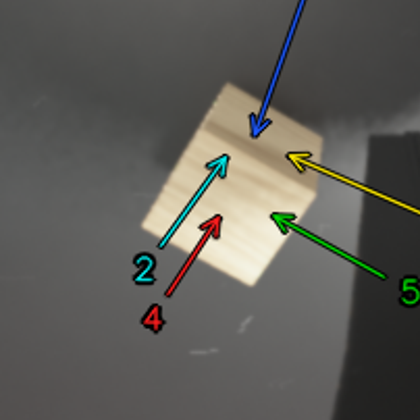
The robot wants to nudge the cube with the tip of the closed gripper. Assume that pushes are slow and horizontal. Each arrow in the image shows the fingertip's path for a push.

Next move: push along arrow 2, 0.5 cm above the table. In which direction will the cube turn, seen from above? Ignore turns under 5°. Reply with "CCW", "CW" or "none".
CW
